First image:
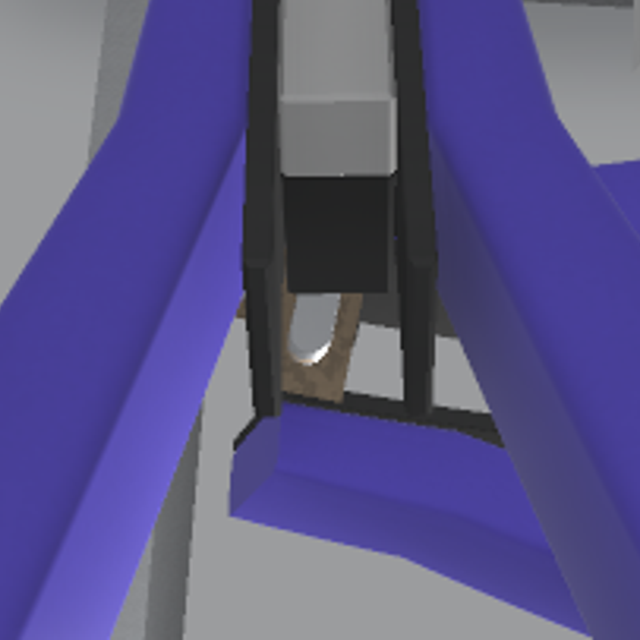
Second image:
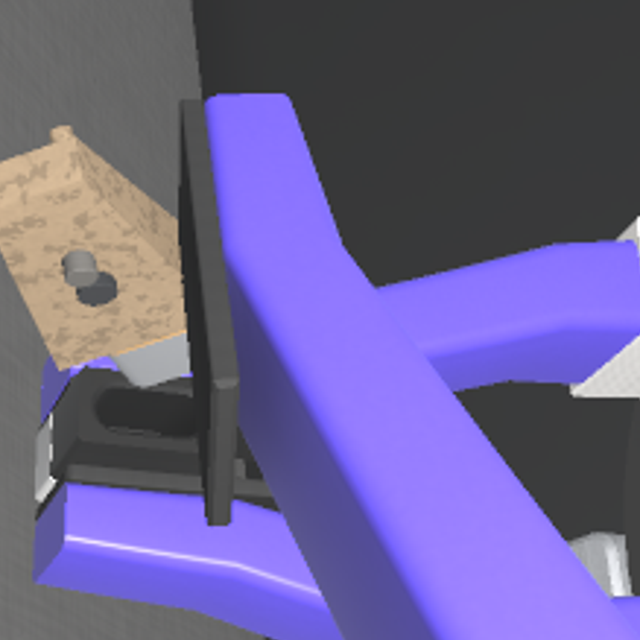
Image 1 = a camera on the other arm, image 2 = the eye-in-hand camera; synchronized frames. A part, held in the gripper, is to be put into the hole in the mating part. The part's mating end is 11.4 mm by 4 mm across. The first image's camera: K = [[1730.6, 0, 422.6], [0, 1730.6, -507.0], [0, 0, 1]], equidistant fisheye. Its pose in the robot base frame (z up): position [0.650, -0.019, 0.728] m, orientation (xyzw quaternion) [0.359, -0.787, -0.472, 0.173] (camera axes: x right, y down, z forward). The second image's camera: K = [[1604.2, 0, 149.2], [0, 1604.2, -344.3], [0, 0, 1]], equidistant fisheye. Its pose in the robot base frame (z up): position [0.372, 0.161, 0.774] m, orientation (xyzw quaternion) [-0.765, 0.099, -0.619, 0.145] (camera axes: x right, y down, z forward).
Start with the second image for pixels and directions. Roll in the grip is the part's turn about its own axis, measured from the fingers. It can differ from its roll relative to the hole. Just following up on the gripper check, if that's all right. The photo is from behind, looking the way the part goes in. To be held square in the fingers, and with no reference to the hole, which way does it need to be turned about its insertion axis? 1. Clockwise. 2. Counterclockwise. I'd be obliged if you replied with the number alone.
1

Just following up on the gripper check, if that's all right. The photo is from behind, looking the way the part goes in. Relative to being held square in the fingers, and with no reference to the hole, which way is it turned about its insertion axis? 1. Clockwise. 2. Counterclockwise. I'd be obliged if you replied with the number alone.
2

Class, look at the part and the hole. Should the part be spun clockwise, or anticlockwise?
clockwise

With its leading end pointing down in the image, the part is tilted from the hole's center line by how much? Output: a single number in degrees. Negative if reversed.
+3

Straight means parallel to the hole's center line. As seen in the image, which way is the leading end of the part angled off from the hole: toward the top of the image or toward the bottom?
bottom

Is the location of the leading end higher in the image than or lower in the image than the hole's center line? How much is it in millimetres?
2.1 mm higher

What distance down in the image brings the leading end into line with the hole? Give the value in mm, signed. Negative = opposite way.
+2.1

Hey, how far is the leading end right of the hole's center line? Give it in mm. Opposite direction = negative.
+0.1
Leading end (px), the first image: (318, 298)
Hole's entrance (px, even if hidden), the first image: (339, 226)
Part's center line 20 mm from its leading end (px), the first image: (312, 316)
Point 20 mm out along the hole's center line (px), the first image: (341, 360)
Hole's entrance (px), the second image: (151, 410)
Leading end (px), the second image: (177, 361)
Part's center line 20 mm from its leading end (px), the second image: (111, 279)
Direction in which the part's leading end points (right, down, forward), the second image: [0.34, 0.74, 0.59]
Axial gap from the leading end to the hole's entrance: 10.1 mm
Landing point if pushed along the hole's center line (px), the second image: (152, 394)
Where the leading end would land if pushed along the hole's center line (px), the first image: (316, 227)

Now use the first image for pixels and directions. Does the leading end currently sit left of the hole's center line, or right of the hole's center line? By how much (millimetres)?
2.1 mm left

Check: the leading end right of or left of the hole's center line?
Left
